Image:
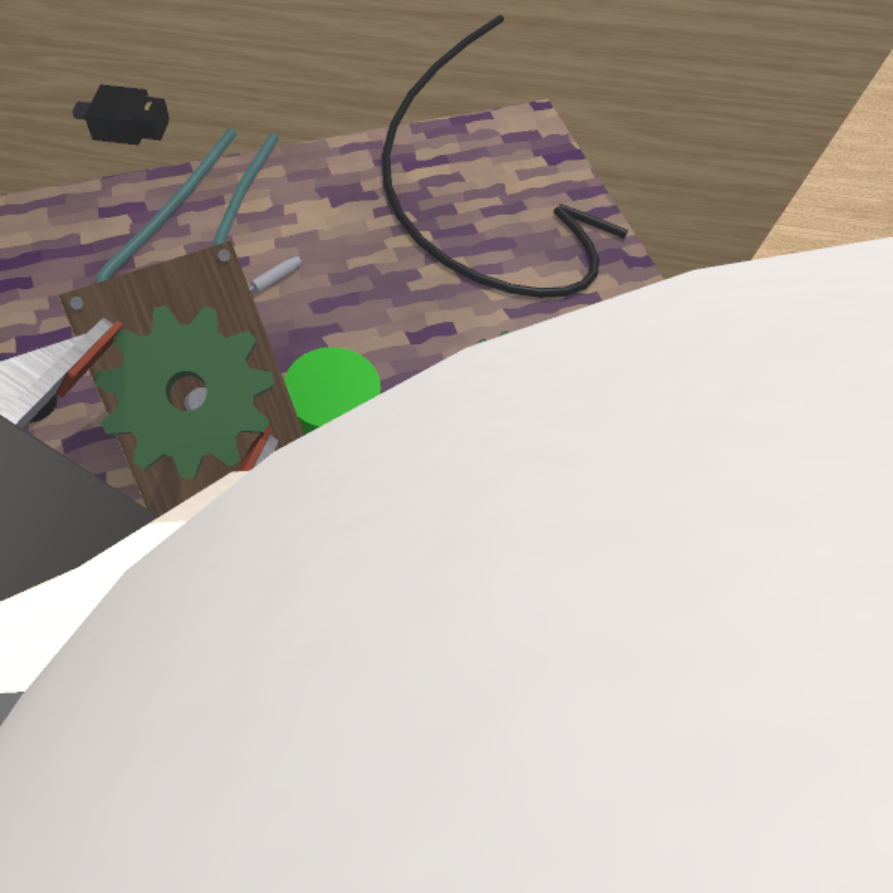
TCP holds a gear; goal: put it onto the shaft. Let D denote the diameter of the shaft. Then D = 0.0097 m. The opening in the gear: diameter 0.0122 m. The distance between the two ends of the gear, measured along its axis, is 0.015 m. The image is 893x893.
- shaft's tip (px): (202, 400)
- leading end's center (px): (189, 395)
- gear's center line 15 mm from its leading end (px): (186, 391)
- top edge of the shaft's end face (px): (202, 387)
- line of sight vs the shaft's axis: 3°
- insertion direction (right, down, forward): [-0.26, -0.05, 0.96]
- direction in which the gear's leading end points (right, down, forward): [-0.18, 0.01, 0.98]
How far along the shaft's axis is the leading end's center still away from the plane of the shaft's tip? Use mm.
Unclear when looking along the axis: about 24 to 52 mm. A look from the side would help.
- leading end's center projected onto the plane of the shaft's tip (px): (186, 397)
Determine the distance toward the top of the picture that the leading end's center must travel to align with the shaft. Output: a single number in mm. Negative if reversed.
-1
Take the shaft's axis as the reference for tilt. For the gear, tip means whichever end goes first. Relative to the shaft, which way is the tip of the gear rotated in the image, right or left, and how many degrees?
Right, 5 degrees
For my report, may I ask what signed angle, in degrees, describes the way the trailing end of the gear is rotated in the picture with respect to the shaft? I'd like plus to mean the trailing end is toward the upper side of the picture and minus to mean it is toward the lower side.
+3°
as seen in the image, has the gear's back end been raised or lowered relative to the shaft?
it's been raised.
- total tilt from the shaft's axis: 6°
